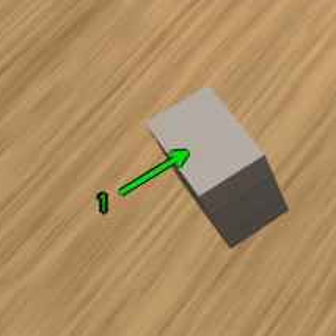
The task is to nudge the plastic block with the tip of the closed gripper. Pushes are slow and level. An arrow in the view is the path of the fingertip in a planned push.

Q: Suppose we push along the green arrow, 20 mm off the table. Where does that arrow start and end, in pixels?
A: From [121, 192] to [185, 152]

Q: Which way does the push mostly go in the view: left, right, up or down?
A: right

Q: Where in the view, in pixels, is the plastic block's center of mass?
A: [219, 168]

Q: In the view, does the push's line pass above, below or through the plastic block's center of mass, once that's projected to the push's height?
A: Above it

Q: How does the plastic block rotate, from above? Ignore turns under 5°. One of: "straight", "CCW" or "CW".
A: CW
